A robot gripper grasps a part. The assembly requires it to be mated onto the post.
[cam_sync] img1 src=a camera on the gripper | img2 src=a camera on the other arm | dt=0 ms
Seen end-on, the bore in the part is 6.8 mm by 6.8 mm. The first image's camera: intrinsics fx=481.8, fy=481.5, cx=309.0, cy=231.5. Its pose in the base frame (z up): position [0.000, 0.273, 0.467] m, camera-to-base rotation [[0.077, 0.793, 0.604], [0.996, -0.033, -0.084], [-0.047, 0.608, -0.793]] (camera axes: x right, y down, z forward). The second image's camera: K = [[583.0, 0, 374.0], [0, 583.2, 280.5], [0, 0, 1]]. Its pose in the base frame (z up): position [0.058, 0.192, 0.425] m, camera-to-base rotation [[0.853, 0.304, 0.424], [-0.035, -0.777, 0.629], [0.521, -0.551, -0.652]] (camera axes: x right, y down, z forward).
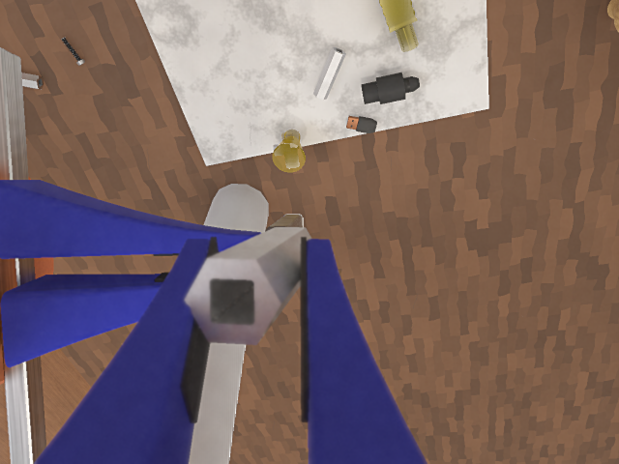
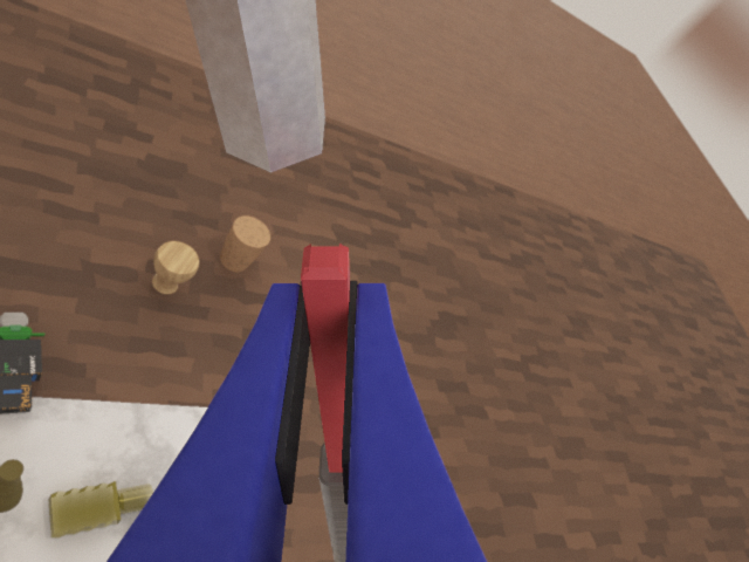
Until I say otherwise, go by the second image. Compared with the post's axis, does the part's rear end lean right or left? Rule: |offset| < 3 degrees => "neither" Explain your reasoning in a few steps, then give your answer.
Leading end at [277, 136]
10 mm back along its center line: [266, 72]
If it were straight, that would be at [267, 68]
The difference has a component of 1.1 px left
At about 8.22 px/mm, that's 1.1 / 8.22 = 0.1 mm
Its rear end leans asin(0.1 / 10) = 1° that way, so its leading end points right
So: neither
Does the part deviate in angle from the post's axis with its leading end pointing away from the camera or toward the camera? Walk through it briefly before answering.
If it were straight, the part would be seen about 55° from end-on
It's seen about 50° from end-on
Its rear end leans 55 - 50 = 5° toward the camera, so its leading end points away from the camera
So: away
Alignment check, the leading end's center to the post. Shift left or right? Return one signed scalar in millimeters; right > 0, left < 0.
4.3
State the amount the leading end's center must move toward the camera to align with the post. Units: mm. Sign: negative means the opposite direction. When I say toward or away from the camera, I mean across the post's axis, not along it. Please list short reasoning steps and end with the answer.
The second image: leading end at [277, 136], post at [324, 256]
The first image: leading end at [290, 252], post at [249, 270]
Let g be the gap along the axis, d the offset away from the second image's camera, and s the offset to the right in the second image
s ≈ -4.3 mm
In the second image it looks 16.9 mm out along the axis: 0.69 g + 0.73 d + 0.03 s = 16.9
In the first image it looks -9.8 mm out along the axis: 0.25 g - 0.77 d + 0.59 s = -9.8
Solving: g = 10.9 mm, d = 13.0 mm
So: 13.0
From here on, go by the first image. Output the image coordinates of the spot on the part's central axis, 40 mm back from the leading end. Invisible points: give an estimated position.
[246, 289]
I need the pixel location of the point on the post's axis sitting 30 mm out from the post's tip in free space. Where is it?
[224, 297]
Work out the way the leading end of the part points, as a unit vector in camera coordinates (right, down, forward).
[0.14, -0.11, 0.98]
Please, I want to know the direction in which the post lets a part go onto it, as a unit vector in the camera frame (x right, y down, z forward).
[0.05, -0.11, 0.99]
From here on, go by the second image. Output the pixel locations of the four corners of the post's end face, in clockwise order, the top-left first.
[306, 243], [344, 243], [342, 271], [304, 271]
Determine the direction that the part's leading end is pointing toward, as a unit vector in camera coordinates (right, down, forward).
[0.00, 0.58, 0.82]
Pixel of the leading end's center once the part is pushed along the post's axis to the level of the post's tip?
[286, 198]
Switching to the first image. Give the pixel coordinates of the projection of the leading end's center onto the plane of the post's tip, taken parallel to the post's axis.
[294, 246]
